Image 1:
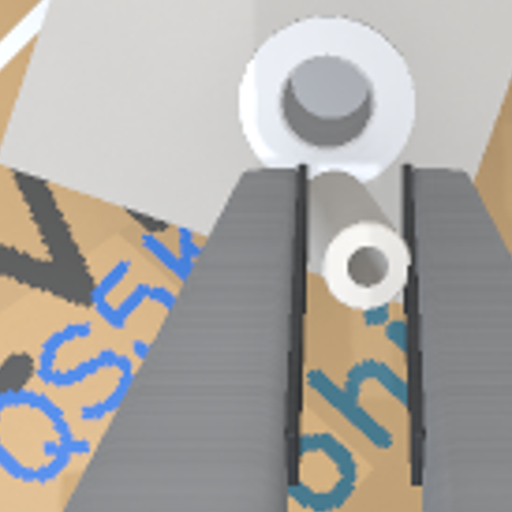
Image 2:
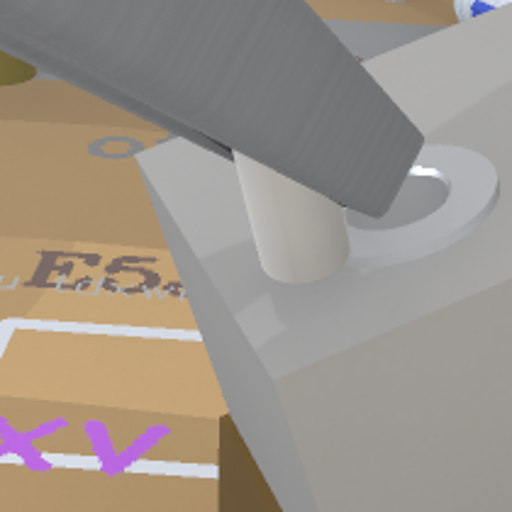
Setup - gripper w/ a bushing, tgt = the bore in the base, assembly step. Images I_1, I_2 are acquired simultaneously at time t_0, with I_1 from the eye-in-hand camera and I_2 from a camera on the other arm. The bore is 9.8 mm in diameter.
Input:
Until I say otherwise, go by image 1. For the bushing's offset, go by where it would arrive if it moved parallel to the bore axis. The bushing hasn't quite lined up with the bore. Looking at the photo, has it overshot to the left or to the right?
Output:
It has overshot to the right.
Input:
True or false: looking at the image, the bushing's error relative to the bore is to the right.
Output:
True
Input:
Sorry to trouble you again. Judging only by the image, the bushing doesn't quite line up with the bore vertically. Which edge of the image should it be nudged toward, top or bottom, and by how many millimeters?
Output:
Top, 11.2 mm
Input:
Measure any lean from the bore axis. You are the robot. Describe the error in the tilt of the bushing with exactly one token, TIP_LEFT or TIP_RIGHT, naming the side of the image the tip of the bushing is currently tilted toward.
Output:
TIP_LEFT
